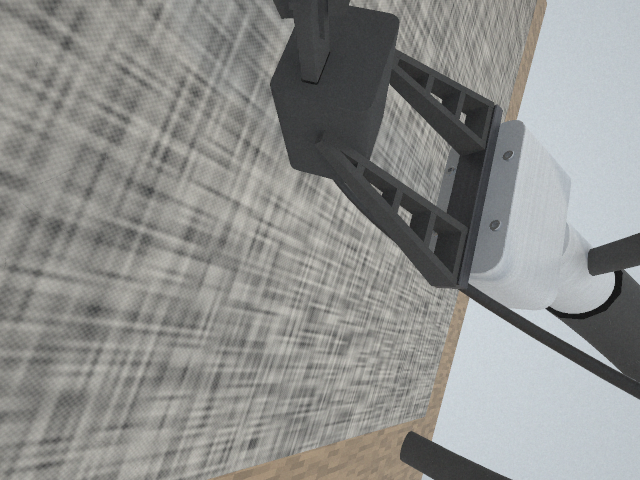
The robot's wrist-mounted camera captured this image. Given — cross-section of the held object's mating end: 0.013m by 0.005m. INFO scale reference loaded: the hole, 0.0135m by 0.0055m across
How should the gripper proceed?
It's lined up and straight, so slide it straight in.
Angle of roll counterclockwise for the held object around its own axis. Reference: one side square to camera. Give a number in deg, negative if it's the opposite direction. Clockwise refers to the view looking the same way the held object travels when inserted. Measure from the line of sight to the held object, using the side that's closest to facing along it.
-22
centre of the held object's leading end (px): (316, 65)
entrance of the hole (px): (315, 66)
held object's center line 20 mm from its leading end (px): (310, 4)
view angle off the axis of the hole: 44°
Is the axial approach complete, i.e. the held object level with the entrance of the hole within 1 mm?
yes
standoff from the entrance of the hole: 0.6 mm
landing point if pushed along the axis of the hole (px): (316, 66)
